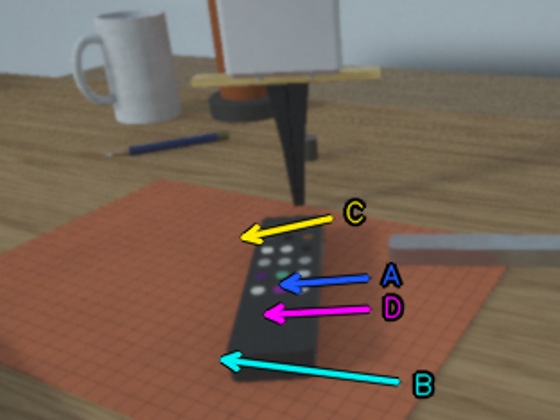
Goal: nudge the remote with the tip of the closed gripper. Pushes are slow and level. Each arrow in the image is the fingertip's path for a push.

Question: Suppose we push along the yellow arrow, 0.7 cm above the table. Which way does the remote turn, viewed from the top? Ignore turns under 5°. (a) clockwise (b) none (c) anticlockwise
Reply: c
